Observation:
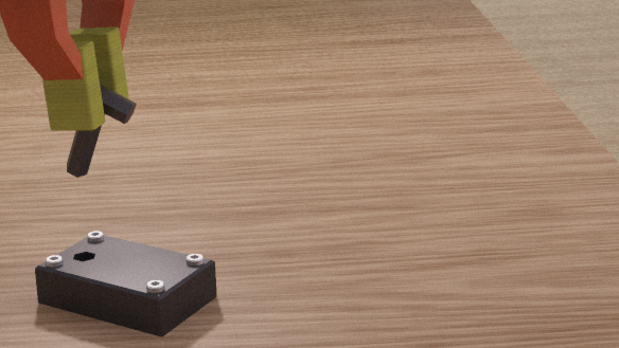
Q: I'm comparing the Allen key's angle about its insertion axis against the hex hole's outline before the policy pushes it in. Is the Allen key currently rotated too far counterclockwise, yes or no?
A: Yes.
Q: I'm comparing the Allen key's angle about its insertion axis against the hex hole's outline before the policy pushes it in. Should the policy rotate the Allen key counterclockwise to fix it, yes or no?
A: No.
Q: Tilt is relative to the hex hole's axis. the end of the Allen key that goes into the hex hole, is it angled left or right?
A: left
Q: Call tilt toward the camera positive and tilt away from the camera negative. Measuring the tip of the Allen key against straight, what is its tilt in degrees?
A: -26°
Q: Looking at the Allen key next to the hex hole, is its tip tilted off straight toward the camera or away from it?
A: Its tip is tilted off away from the camera.
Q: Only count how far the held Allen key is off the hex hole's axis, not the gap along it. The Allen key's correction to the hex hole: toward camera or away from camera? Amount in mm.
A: Toward camera, 2.7 mm.
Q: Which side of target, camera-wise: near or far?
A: Far.
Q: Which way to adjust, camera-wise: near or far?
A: Near.
